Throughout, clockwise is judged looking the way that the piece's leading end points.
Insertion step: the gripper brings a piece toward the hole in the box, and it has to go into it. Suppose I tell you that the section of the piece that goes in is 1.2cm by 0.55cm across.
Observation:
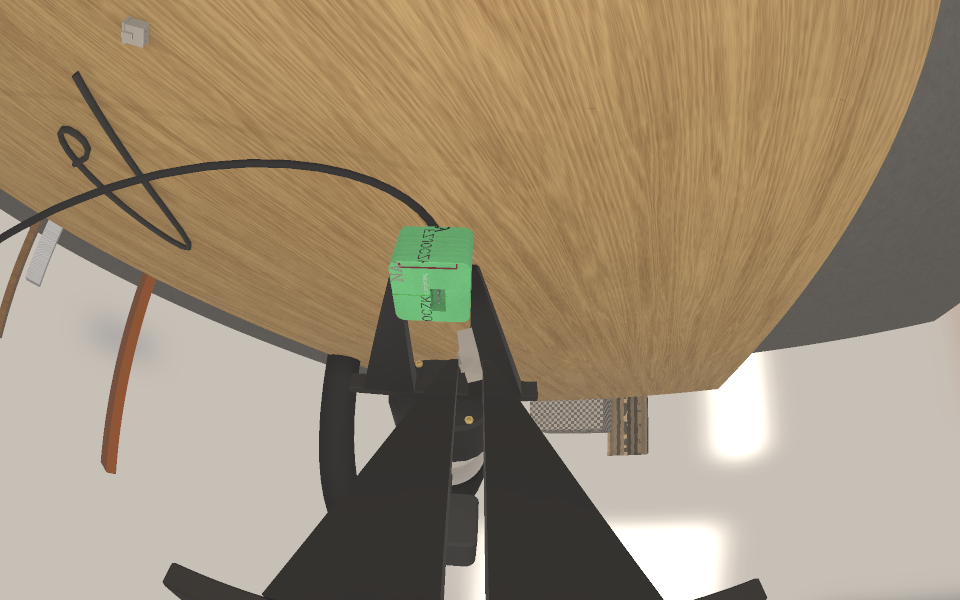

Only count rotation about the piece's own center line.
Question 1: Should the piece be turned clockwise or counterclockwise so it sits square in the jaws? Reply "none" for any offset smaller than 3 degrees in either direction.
clockwise

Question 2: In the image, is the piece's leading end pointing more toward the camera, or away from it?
away
